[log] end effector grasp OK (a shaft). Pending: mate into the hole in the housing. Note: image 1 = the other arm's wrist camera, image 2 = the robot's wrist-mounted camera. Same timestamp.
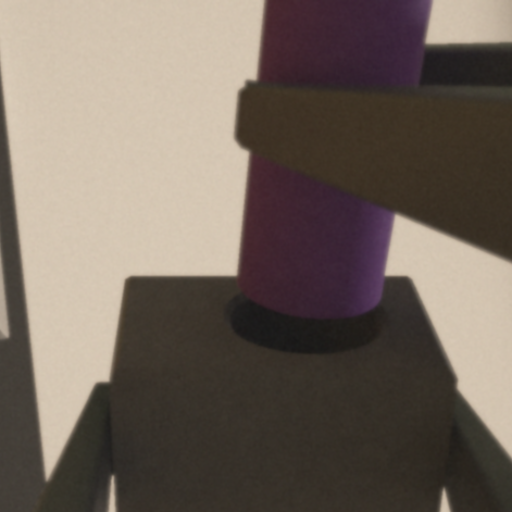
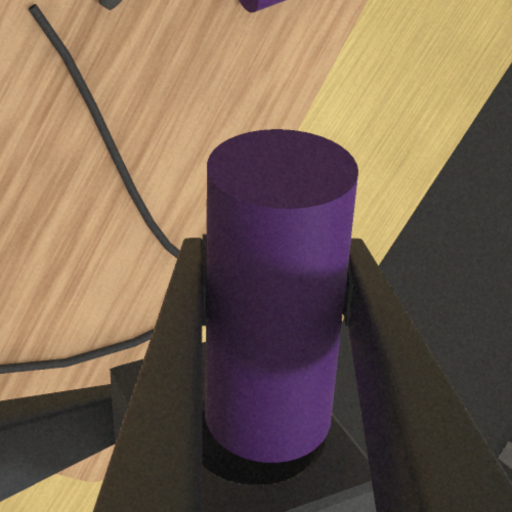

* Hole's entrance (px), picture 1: [305, 315]
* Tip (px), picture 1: [308, 284]
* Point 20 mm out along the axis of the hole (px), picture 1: [311, 197]
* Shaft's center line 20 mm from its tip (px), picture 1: [324, 166]
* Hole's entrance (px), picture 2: [254, 432]
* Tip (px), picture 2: [268, 413]
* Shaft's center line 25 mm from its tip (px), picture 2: [274, 310]
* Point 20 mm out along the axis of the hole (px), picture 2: [256, 348]
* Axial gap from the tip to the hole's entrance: 4 mm
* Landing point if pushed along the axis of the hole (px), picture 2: [267, 430]
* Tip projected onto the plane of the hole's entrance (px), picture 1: [307, 308]

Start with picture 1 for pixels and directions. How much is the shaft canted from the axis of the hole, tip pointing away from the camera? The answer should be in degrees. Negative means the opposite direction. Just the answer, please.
1

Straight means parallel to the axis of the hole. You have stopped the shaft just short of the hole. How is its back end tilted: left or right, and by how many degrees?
Right, 4°

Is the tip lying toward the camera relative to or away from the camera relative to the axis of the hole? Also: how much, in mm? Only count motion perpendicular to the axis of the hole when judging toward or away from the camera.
3 mm away

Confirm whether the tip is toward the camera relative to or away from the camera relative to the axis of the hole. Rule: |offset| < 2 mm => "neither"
Away
